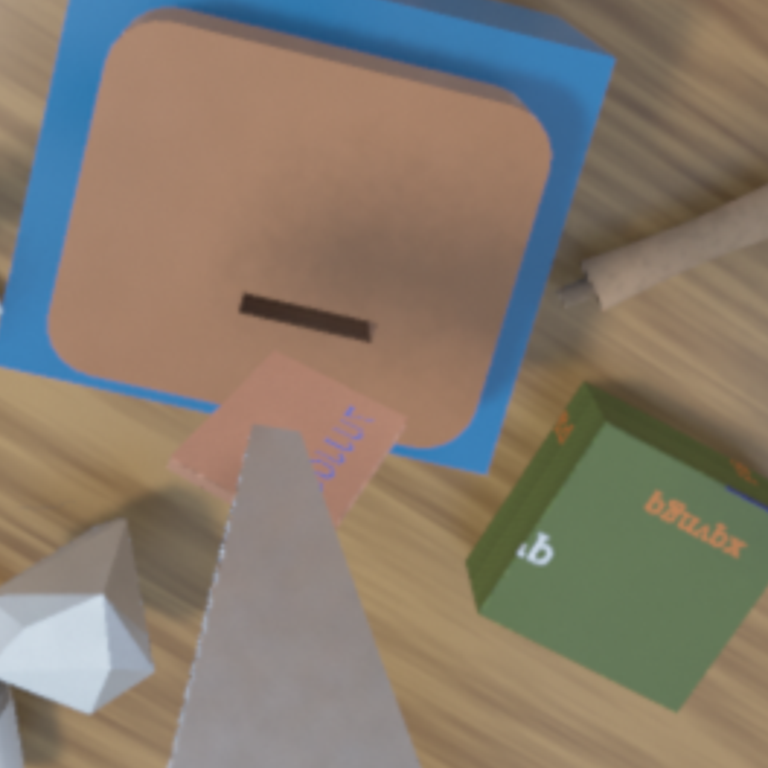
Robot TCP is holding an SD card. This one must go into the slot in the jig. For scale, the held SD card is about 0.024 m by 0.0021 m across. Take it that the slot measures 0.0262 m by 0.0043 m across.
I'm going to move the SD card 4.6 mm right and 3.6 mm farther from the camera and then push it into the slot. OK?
No. That move goes the wrong way. Swing the SD card's back end 27° right, pivoting on its leading end. Move the SD card 4.6 mm left and 3.6 mm farther from the camera. Then slide it straight in.
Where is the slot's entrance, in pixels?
(307, 317)
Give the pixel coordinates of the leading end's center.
(338, 388)
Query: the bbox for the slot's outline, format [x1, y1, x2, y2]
[237, 292, 377, 343]
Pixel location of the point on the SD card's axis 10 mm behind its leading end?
(312, 420)
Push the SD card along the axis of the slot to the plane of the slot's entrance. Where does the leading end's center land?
(330, 298)
